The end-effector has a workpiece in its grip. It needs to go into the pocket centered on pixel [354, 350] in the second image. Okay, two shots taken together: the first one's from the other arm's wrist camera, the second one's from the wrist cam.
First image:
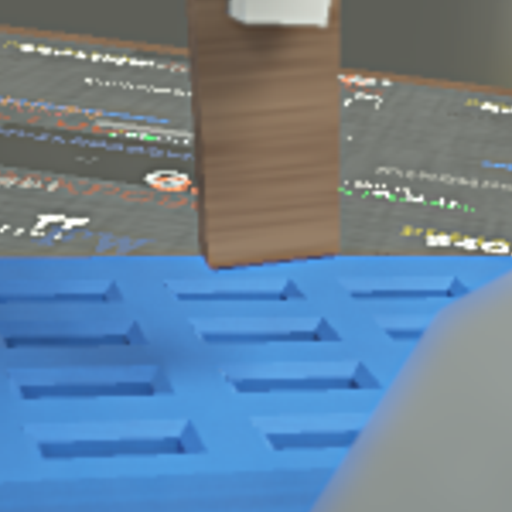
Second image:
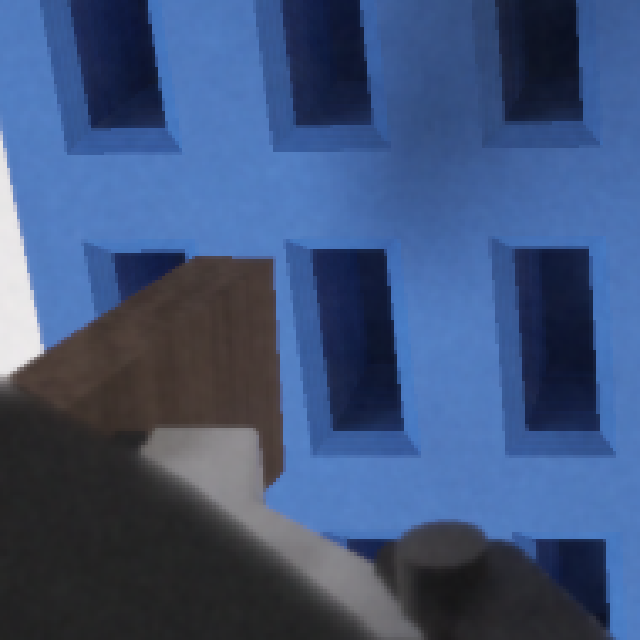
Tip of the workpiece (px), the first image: (269, 257)
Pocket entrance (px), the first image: (299, 376)
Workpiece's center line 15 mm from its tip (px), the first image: (266, 143)
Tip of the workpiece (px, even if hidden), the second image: (244, 361)
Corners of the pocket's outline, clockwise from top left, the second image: (305, 256), (381, 256), (400, 439), (328, 439)
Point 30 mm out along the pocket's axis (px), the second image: (262, 512)
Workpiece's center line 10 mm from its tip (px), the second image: (198, 401)
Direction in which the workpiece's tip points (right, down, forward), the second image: [0.11, -0.28, 0.95]
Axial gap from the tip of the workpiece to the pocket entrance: 18.3 mm
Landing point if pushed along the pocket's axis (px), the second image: (303, 277)
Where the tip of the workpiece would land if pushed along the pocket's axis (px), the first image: (258, 388)
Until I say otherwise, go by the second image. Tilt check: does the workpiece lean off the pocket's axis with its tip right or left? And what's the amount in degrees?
2° right
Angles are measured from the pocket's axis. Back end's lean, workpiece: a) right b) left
b
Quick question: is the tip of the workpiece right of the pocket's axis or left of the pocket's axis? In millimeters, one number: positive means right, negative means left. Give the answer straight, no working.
-4.0
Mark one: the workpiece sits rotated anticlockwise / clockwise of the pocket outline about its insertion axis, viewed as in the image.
clockwise
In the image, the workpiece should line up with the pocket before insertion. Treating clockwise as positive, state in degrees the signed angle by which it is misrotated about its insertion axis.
+2°
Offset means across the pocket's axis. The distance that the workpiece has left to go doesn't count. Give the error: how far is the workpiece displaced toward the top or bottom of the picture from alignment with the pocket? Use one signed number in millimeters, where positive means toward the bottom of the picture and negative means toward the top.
-6.9 mm
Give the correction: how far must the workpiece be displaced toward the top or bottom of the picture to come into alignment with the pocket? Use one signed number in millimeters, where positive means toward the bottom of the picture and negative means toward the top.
+6.9 mm
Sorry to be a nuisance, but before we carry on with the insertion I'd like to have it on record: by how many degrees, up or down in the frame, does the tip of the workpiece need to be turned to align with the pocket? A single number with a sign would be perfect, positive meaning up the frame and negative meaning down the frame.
+7°
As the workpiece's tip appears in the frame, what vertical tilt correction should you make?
Tip tilted up
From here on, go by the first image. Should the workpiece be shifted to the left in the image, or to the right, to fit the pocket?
It should be shifted to the right.
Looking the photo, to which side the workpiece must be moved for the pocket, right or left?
Right
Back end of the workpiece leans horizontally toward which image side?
Left
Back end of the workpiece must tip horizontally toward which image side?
Right
